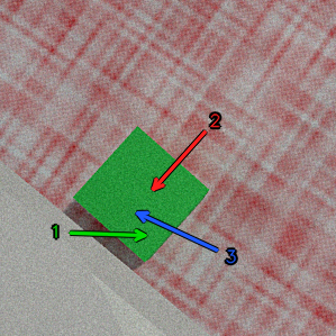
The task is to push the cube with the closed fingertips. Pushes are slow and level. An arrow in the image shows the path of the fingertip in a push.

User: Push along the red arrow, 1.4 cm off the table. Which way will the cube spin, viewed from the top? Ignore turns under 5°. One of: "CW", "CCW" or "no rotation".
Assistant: no rotation
